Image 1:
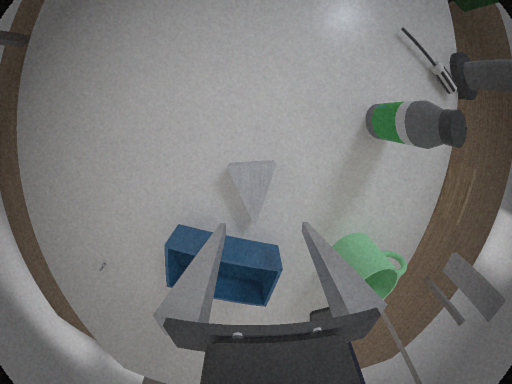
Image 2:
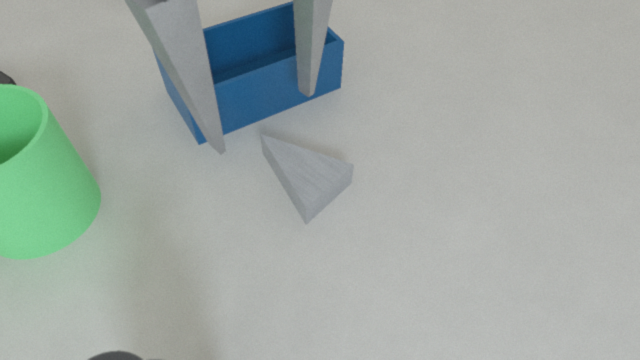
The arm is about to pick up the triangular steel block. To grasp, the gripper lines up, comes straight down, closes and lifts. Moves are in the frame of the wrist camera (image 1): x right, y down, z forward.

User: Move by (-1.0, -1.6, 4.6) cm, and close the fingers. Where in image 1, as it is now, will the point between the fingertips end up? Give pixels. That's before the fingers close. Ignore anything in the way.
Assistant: (254, 206)

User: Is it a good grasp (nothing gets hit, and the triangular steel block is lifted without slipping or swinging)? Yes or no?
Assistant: Yes

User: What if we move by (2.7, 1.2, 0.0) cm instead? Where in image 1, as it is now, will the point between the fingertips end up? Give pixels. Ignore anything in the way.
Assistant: (293, 239)

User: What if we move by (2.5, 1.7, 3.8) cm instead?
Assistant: (284, 235)

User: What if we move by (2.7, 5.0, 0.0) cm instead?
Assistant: (291, 275)

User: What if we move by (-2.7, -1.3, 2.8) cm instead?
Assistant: (237, 210)

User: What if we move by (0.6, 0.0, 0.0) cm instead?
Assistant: (270, 227)

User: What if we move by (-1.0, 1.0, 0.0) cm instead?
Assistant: (253, 238)

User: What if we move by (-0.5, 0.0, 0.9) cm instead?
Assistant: (259, 225)
